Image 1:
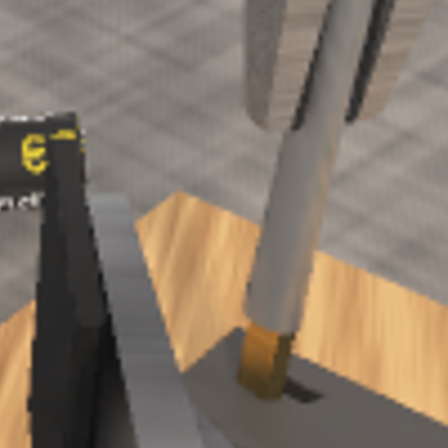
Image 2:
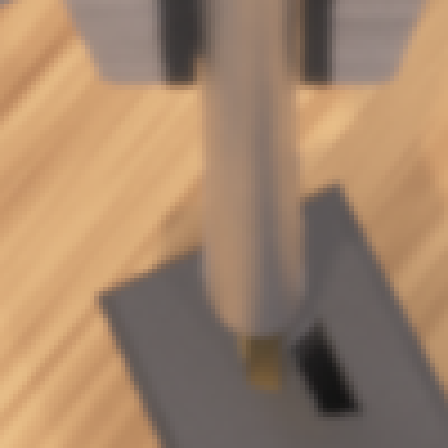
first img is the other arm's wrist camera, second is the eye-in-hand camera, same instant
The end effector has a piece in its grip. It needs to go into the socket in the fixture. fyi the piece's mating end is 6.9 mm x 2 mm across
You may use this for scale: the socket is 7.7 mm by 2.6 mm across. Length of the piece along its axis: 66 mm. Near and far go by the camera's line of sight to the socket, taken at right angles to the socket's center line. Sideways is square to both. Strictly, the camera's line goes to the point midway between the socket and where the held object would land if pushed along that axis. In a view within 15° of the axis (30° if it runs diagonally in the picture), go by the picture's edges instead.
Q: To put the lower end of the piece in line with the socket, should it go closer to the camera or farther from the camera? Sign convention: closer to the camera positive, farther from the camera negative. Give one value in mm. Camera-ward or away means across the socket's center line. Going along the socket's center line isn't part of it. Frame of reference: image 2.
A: 3.2

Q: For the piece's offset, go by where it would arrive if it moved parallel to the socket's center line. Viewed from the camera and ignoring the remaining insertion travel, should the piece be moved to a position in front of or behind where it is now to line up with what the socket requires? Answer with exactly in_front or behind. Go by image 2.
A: in_front

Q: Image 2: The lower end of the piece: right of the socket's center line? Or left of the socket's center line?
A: Left

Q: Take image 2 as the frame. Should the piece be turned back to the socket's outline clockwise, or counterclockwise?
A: counterclockwise

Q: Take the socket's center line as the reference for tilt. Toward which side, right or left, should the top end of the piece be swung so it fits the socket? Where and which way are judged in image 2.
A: left

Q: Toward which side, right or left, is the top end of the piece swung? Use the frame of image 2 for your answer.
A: right
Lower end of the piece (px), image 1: [255, 389]
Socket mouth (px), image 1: [292, 388]
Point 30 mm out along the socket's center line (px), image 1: [309, 192]
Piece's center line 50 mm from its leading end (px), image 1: [336, 23]
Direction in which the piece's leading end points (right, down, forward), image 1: [-0.09, 0.84, 0.54]
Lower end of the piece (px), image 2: [256, 351]
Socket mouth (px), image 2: [321, 371]
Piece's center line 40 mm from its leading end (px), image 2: [247, 44]
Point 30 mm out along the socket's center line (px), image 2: [238, 172]
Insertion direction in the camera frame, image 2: [0.17, 0.49, 0.85]
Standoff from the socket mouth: 0.3 mm
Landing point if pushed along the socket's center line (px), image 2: [257, 353]
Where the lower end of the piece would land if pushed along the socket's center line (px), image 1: [255, 391]
